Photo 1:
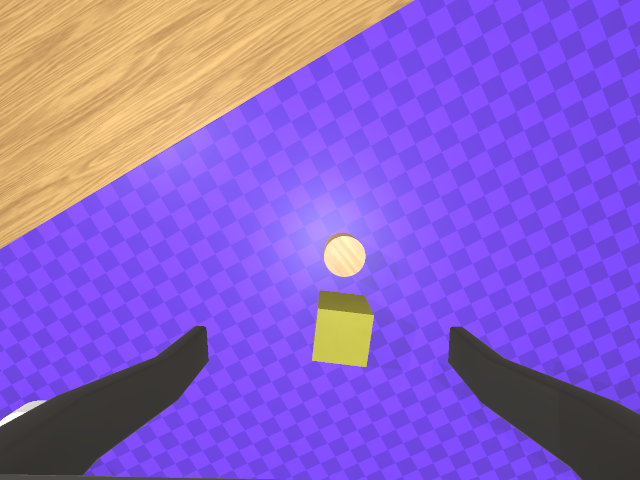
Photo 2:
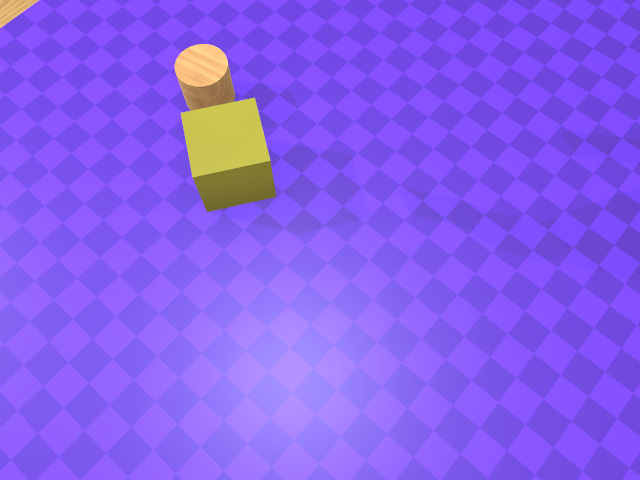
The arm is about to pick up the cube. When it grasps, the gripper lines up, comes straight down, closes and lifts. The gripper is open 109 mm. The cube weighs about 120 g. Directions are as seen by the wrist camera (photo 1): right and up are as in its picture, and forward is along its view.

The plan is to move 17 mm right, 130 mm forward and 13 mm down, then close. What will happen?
It's held firmly, and lifts cleanly.

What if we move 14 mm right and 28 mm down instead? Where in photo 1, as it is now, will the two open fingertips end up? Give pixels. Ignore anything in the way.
(237, 405) and (479, 407)

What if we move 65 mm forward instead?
(249, 305) and (400, 305)

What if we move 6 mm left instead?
(194, 344) and (434, 345)

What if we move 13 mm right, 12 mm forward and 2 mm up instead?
(244, 331) and (462, 331)
